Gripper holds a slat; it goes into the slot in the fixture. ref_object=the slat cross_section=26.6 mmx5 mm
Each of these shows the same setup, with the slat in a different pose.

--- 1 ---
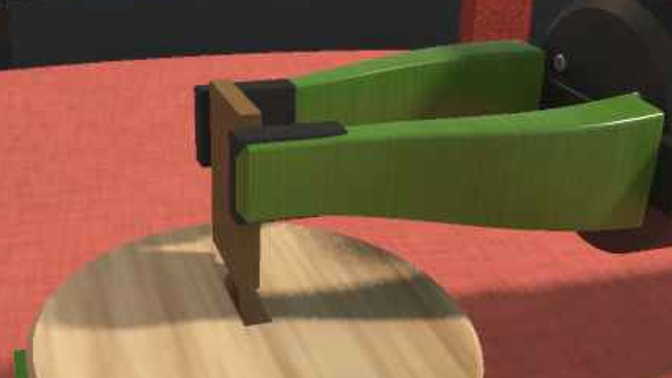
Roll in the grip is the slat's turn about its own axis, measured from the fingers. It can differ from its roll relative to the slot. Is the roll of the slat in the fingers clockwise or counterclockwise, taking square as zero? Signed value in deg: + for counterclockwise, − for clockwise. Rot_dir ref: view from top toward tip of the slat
0
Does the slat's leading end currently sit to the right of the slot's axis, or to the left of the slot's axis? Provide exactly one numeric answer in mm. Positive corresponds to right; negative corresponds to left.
-2
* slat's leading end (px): (234, 263)
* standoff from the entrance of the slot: 5 mm

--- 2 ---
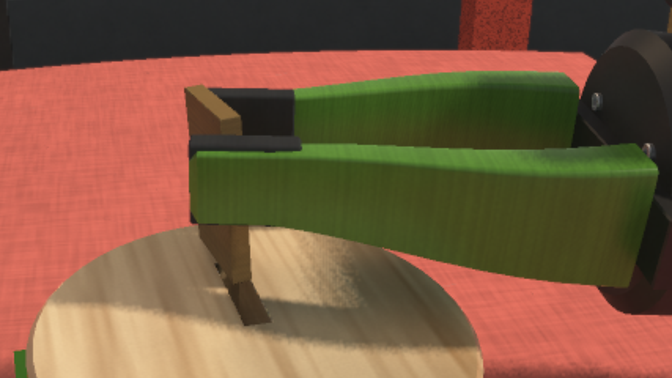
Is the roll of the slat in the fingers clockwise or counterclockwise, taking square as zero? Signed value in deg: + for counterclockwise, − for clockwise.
22
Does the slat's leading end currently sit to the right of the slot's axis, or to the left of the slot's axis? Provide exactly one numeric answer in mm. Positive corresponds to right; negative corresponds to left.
-5
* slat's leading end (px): (224, 258)
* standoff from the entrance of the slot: 1 mm

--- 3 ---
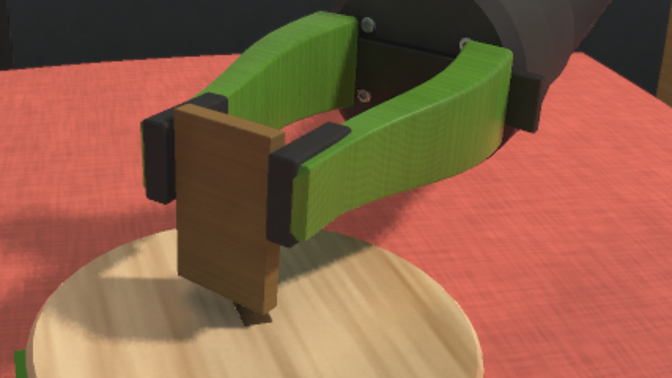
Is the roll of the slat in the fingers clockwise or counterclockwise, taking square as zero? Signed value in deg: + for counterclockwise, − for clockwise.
-4
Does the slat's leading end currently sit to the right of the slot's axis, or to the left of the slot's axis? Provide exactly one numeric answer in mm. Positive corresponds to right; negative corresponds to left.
-4
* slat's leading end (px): (225, 290)
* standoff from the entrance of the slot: 3 mm

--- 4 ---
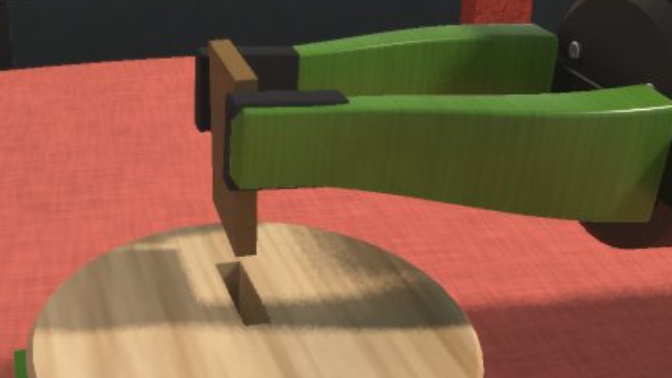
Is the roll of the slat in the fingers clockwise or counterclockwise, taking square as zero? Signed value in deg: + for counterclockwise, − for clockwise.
0
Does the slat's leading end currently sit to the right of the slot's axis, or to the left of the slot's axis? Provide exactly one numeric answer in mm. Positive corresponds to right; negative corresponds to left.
-2
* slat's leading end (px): (233, 227)
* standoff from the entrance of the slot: 14 mm

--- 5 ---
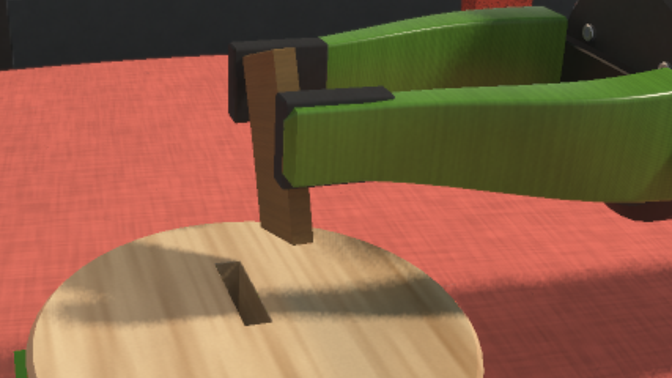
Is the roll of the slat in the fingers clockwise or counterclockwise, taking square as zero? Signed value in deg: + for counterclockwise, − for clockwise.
0
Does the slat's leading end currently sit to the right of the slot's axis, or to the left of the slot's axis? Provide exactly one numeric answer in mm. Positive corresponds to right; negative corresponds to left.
10
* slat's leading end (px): (285, 234)
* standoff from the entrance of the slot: 15 mm

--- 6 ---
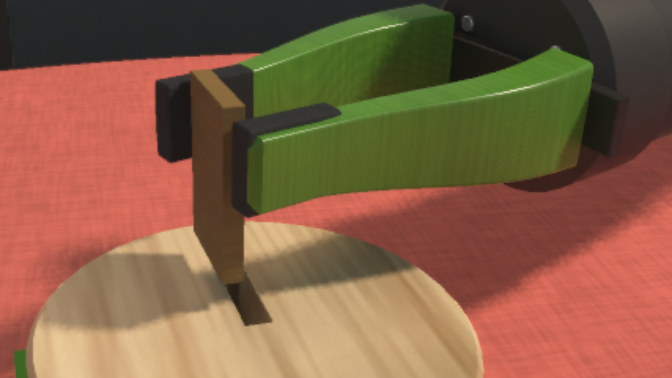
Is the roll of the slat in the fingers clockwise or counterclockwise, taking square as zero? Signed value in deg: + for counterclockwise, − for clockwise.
-16
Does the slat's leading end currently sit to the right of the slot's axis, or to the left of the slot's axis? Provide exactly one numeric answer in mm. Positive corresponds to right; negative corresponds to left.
-6
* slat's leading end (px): (216, 255)
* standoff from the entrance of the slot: 8 mm

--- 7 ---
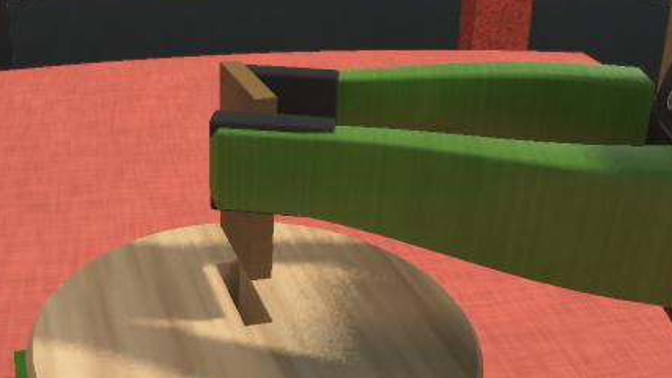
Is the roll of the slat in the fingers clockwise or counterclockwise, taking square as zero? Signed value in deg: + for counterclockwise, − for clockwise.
24
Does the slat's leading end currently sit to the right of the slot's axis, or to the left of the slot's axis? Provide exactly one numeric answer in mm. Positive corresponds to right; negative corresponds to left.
0
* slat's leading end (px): (244, 251)
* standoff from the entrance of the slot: 11 mm

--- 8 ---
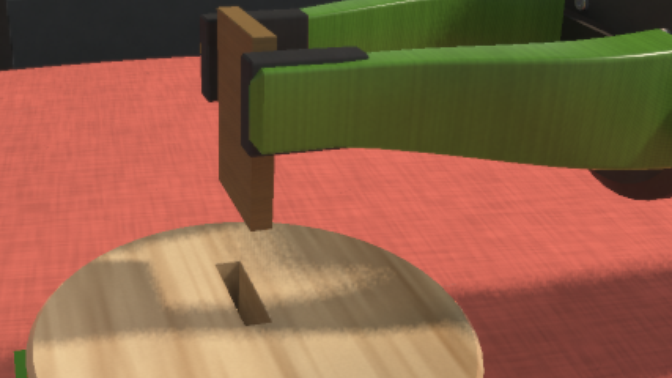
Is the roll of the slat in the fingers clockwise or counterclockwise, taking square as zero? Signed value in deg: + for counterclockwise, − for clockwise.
0
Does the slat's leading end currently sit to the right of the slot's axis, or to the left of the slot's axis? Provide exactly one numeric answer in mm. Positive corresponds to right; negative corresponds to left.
0
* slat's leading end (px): (244, 203)
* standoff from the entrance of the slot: 24 mm
